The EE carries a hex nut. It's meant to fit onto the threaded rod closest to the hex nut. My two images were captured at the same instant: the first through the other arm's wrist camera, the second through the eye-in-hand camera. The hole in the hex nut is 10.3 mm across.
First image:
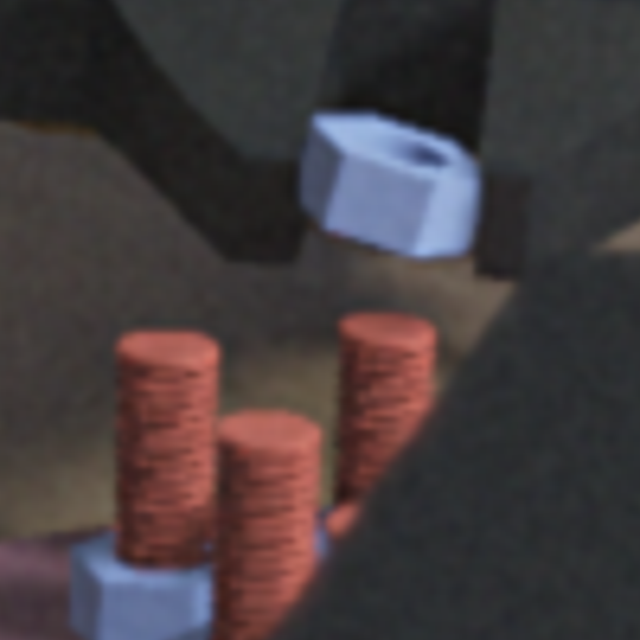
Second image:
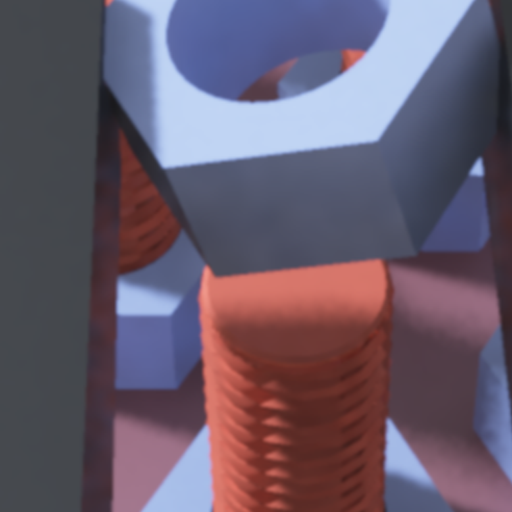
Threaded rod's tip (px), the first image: (386, 326)
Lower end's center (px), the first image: (378, 225)
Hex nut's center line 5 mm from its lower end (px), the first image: (392, 180)
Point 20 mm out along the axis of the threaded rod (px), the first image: (395, 139)
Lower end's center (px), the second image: (321, 133)
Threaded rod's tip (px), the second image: (296, 282)
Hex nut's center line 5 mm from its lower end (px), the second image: (296, 64)
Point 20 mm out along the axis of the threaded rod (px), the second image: (293, 7)
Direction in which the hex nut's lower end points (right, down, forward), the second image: [0.25, 0.63, 0.73]
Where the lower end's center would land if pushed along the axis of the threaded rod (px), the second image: (321, 274)
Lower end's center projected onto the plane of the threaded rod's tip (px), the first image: (374, 327)
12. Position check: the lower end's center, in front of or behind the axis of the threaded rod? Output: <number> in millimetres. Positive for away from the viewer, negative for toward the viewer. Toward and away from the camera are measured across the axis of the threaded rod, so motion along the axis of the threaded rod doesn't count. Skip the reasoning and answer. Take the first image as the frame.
-0.4
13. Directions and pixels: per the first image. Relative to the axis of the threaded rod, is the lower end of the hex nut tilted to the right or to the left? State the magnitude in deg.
Left, 13.5°
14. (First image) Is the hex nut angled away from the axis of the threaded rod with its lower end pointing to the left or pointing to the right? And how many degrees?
Left, 13.5°
